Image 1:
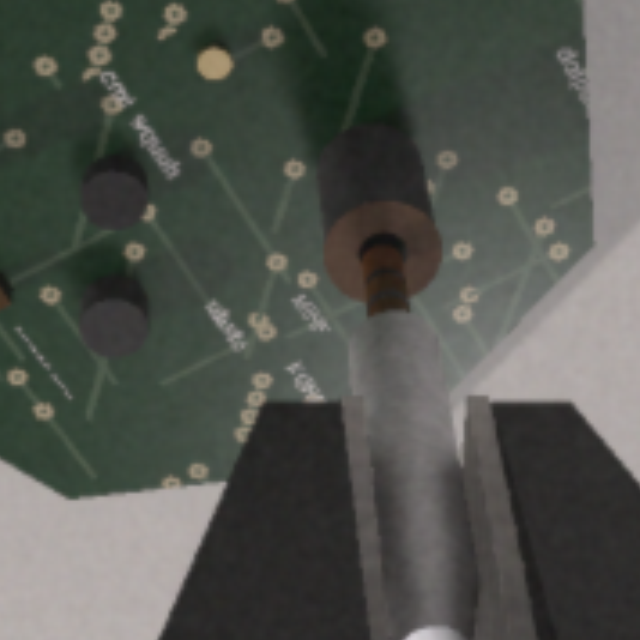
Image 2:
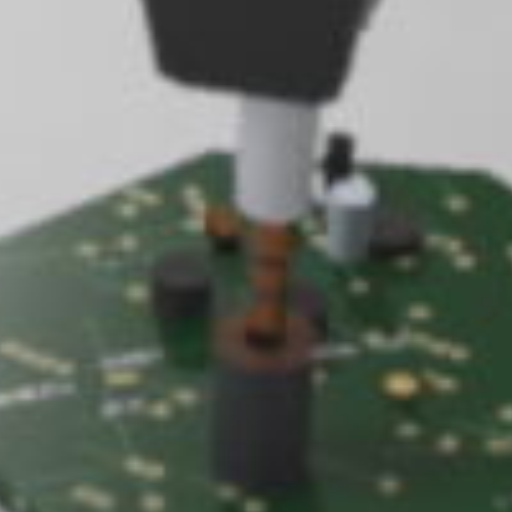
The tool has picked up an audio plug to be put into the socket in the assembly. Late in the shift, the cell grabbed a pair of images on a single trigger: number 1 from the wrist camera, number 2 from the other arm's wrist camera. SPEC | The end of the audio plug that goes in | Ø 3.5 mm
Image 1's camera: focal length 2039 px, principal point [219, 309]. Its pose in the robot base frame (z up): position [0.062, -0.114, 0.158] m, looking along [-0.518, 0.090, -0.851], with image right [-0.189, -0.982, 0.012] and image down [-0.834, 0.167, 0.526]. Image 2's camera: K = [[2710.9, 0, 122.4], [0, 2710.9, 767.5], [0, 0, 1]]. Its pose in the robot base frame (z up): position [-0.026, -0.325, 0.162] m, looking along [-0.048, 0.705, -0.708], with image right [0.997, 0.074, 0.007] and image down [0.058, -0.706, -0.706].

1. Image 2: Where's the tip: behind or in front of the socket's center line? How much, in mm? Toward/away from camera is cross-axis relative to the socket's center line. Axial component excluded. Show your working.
Image 2: tip at [267, 326], socket at [265, 338]
Image 1: tip at [382, 260], socket at [383, 253]
Let g be the gap along the axis, d the offset away from image 2's camera, and s the offset to the right in image 2
s ≈ 0.2 mm
In image 2 it looks 1.2 mm out along the axis: 0.81 g + 0.59 d = 1.2
In image 1 it looks -0.2 mm across the axis (right is positive): -1.0 d - 0.02 s = -0.2
Solving: g = 1.3 mm, d = 0.2 mm
So: 0.2 mm behind
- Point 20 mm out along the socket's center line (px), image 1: [403, 384]
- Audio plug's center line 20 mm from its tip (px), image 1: [399, 392]
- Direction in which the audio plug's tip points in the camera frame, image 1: [0.00, -0.53, 0.85]
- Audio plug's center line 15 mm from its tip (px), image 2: [275, 190]
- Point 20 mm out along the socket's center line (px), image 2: [275, 157]
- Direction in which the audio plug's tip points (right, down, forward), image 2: [-0.01, 0.71, 0.70]
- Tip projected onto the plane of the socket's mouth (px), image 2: [267, 337]
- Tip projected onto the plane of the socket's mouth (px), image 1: [380, 252]
